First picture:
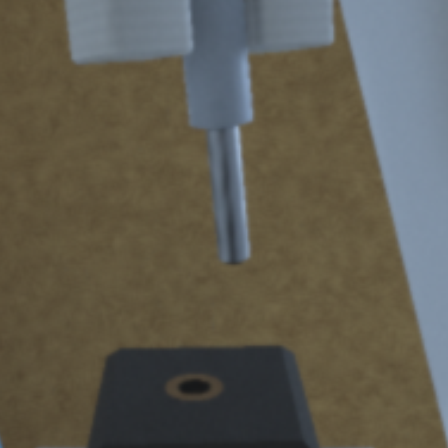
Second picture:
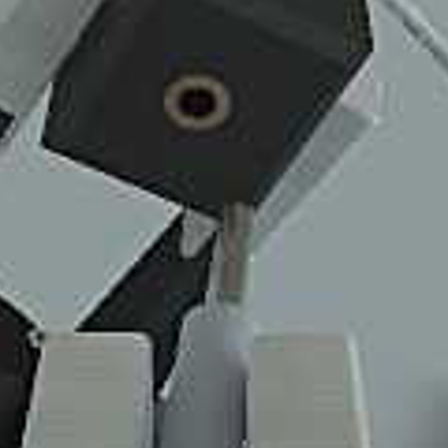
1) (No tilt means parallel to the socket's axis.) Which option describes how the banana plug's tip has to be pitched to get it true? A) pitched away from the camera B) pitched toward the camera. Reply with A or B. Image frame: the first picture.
B
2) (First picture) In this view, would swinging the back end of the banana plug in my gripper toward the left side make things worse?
Yes
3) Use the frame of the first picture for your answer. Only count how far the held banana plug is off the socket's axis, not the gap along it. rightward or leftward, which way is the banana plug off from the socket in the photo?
rightward
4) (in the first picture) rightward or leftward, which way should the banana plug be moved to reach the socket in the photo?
leftward
